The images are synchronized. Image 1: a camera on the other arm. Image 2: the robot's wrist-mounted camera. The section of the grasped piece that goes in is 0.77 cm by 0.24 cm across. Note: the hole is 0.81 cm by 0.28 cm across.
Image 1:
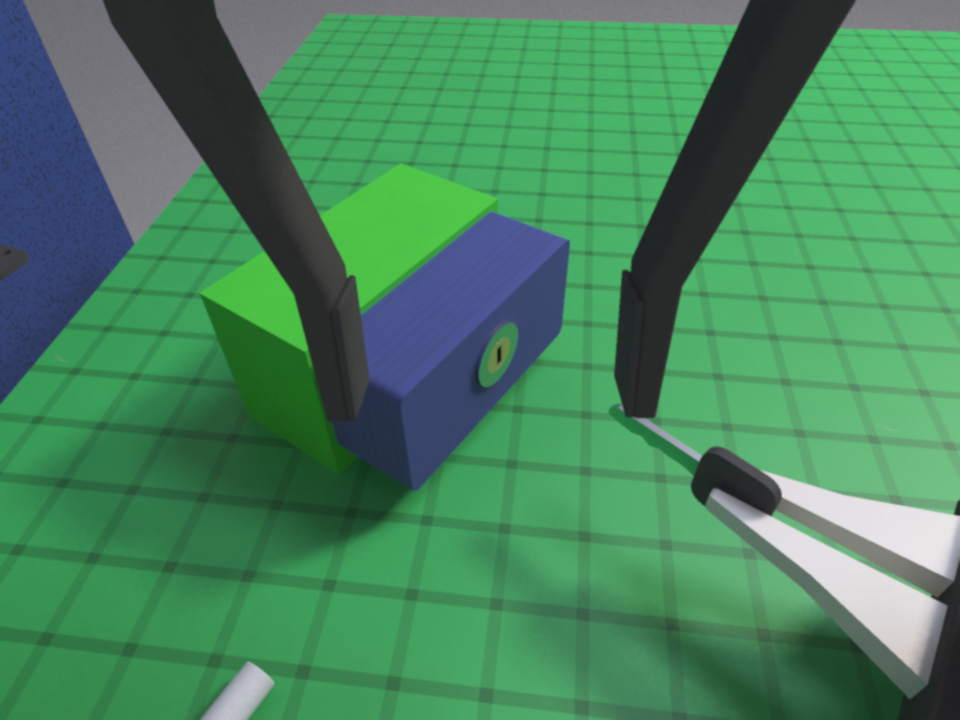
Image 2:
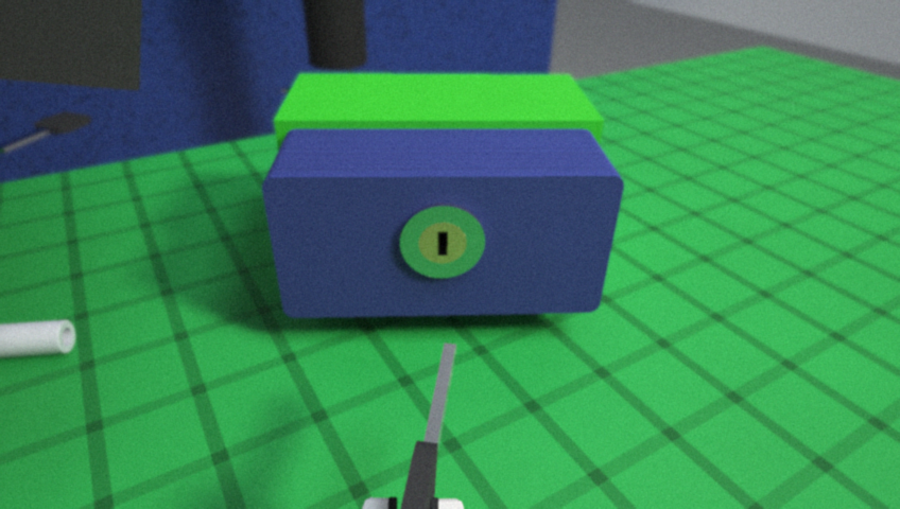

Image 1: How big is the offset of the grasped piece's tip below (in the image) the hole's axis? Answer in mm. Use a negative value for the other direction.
0.0
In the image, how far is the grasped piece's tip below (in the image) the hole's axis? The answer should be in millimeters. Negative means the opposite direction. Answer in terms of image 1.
0.0
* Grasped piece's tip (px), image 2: (450, 347)
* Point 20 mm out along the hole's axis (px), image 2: (445, 285)
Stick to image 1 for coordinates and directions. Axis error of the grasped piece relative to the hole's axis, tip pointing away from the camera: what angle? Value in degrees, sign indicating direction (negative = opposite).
7
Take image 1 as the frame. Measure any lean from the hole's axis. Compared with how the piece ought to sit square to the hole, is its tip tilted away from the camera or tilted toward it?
Away from the camera
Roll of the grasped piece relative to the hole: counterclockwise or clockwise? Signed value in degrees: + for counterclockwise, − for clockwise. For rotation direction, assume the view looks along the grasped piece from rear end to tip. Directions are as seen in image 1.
-2
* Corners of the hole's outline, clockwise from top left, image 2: (437, 231), (447, 231), (447, 255), (437, 255)
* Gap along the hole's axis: 43.5 mm
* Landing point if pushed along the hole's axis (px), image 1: (499, 355)
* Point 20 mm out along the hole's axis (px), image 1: (548, 378)
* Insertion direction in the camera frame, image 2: [-0.05, -0.55, 0.83]
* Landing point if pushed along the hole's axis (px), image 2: (442, 243)
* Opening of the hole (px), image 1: (499, 355)
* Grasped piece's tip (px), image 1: (611, 408)
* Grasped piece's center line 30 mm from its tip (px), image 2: (429, 459)
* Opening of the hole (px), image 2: (442, 243)
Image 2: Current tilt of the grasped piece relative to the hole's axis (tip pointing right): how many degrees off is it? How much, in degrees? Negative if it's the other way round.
11
